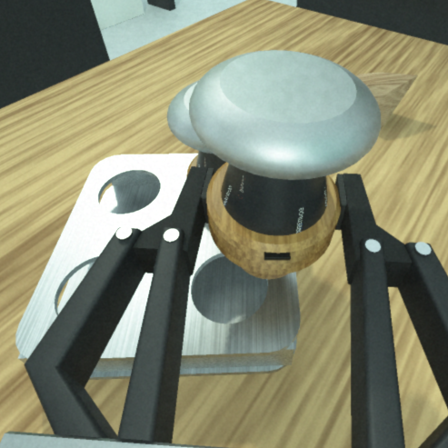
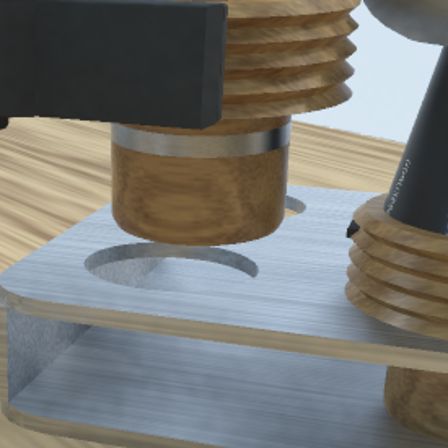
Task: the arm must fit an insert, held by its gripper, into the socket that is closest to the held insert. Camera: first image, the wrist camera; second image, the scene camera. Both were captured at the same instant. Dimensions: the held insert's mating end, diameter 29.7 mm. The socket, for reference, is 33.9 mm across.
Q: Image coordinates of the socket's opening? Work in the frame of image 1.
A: (229, 284)
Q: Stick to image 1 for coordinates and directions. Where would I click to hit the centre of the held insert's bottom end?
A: (267, 249)
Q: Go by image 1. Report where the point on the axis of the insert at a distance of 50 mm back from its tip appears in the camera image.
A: (277, 166)
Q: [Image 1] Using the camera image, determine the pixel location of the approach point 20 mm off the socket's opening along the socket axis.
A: (226, 260)
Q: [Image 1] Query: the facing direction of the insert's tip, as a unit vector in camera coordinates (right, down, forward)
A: [-0.06, 0.72, 0.69]
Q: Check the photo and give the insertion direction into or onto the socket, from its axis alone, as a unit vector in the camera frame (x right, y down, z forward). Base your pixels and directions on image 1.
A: [-0.01, 0.73, 0.68]
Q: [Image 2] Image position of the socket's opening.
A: (171, 265)
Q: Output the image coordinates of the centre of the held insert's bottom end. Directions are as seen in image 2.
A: (197, 220)
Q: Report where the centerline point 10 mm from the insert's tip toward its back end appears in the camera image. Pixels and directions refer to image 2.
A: (199, 162)
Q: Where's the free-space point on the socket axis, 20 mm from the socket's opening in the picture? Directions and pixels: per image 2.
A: (175, 161)
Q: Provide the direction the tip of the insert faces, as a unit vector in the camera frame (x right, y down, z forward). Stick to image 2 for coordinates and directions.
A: [0.00, 0.90, 0.44]
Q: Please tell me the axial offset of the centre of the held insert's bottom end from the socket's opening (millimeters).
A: 13.6 mm
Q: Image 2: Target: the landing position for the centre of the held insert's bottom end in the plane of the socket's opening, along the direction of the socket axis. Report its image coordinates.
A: (193, 295)
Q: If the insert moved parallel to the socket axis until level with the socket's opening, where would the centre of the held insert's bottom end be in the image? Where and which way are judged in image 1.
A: (267, 265)
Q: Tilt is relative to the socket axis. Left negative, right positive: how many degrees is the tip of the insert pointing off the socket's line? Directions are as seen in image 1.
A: -3°
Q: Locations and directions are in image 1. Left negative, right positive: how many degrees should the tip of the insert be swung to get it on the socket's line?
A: 3°
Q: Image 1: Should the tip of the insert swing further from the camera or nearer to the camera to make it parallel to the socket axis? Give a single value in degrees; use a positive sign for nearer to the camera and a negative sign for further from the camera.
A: 1
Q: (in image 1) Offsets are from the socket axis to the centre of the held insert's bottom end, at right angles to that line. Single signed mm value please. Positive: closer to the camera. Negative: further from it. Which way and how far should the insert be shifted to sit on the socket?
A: 8.0
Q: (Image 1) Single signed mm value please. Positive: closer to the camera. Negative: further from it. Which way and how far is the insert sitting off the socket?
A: -8.0
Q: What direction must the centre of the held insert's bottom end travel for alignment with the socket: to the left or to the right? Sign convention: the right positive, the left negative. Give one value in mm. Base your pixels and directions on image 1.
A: -17.3
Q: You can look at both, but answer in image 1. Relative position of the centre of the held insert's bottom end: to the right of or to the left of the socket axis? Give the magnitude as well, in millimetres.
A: right, 17.3 mm
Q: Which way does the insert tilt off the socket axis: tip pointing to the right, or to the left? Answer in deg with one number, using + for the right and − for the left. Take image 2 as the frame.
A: 1
